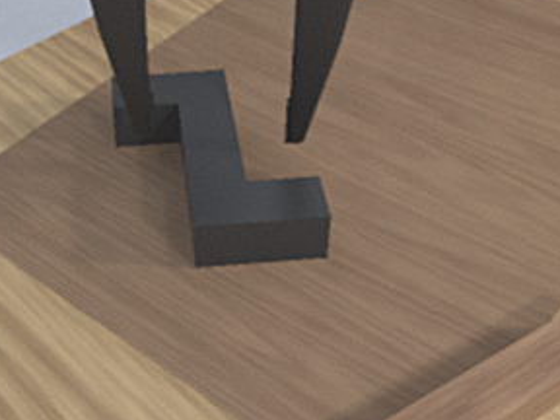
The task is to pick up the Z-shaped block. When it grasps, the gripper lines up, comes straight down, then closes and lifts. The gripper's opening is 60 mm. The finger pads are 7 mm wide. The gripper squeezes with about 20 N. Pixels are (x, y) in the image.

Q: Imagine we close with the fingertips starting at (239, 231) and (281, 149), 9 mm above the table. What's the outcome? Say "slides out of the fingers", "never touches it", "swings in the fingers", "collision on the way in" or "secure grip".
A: collision on the way in
